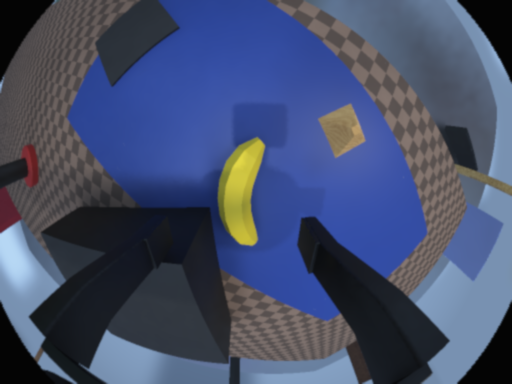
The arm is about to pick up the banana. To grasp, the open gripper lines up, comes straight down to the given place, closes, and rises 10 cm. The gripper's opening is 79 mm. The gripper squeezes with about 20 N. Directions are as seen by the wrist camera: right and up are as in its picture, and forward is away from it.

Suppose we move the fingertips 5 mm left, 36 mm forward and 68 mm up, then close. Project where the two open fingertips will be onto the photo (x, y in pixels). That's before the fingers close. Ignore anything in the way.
[187, 138] and [281, 137]

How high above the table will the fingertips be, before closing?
15 mm

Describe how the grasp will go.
It slips out as the fingers close.
